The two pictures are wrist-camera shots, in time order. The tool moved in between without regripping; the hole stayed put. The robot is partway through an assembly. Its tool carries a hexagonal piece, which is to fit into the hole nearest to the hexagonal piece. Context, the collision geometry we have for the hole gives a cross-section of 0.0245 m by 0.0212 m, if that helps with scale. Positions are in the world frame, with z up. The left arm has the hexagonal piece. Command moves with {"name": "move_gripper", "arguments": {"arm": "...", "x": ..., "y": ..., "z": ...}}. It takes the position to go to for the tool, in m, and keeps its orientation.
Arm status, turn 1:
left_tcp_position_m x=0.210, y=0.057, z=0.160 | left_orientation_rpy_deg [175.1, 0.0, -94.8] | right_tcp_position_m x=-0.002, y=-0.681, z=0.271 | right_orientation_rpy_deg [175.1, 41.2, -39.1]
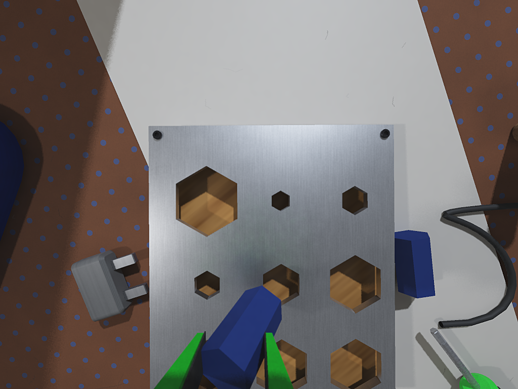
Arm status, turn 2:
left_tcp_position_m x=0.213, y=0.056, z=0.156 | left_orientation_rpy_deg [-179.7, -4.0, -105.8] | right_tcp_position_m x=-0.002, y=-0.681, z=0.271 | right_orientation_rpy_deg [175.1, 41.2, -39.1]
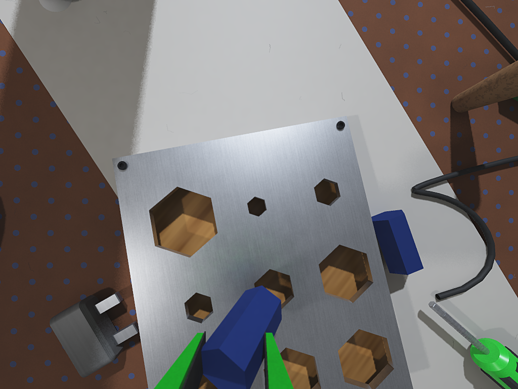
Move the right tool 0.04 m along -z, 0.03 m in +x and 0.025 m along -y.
{"name": "move_gripper", "arguments": {"arm": "right", "x": 0.028, "y": -0.706, "z": 0.231}}
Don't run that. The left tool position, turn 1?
x=0.210, y=0.057, z=0.160
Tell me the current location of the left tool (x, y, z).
x=0.213, y=0.056, z=0.156
